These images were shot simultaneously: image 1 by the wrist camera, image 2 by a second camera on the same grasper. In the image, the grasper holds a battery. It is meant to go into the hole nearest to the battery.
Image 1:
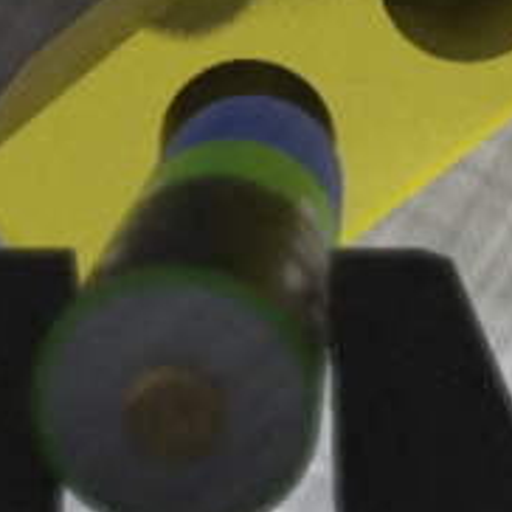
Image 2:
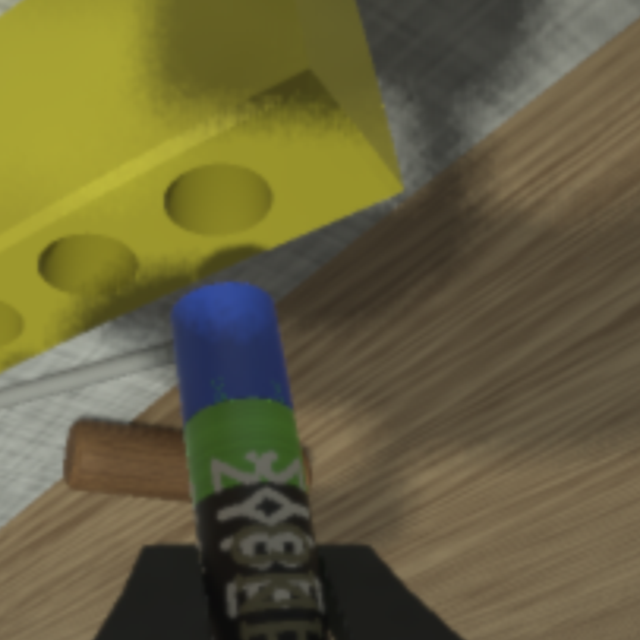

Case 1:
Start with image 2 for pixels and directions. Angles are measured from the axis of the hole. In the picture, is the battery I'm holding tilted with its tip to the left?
Yes

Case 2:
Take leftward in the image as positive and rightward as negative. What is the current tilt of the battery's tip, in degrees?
4.0°

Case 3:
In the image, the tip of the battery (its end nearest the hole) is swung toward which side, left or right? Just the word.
left

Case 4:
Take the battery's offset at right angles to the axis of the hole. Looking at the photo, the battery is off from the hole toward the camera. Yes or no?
No

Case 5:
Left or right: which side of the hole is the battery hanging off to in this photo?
left

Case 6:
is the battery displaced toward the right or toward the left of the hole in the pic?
toward the left

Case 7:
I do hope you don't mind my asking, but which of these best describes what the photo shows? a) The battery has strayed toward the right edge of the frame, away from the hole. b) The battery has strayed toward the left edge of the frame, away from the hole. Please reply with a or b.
b
